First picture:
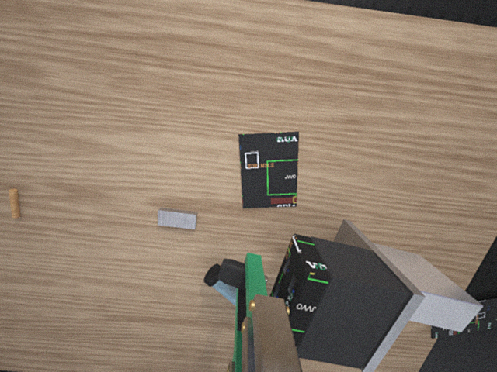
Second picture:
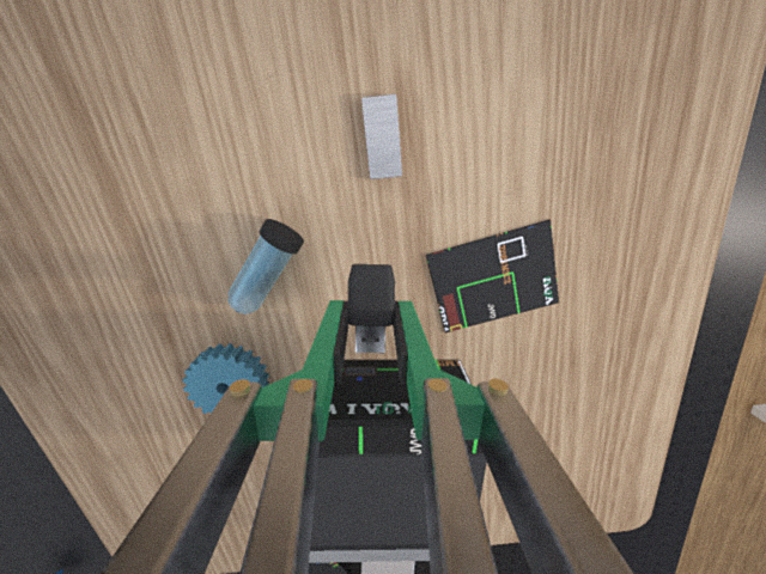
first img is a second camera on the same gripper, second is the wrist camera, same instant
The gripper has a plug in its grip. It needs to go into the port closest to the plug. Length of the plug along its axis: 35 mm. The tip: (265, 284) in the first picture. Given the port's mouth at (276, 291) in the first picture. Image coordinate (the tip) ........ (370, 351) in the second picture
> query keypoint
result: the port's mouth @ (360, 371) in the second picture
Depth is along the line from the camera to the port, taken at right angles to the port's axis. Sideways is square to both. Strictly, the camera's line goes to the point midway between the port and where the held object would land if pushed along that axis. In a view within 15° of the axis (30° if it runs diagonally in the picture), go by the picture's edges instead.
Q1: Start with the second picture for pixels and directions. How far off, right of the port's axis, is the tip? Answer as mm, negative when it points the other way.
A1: 4.2
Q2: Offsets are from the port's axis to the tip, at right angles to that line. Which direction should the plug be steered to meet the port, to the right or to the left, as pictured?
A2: It should be steered to the left.
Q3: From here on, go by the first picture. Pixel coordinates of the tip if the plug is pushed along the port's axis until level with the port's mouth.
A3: (278, 287)
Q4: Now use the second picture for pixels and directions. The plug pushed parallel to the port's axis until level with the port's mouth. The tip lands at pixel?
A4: (370, 371)
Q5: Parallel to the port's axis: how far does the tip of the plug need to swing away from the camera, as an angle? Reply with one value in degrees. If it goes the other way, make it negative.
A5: 10
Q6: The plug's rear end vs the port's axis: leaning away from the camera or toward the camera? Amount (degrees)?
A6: 10° away
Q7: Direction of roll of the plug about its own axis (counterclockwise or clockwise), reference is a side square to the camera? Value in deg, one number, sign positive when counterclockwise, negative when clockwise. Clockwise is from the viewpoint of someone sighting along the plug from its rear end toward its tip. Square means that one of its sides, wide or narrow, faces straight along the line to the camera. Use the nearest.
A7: 0
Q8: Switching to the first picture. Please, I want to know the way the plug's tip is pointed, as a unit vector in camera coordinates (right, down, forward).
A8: [0.95, 0.30, -0.09]
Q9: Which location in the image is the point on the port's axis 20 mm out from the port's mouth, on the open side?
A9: (250, 286)
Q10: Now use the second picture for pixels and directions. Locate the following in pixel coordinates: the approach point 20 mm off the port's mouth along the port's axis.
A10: (359, 329)
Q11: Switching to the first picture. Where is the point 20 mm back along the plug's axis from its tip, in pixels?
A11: (240, 275)
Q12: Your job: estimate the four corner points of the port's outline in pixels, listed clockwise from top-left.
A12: (278, 282), (279, 288), (274, 300), (273, 295)
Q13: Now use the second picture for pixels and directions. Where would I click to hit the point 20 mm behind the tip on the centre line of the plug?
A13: (371, 303)
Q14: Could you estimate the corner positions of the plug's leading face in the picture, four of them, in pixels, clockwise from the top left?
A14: (355, 348), (384, 349), (385, 353), (355, 353)
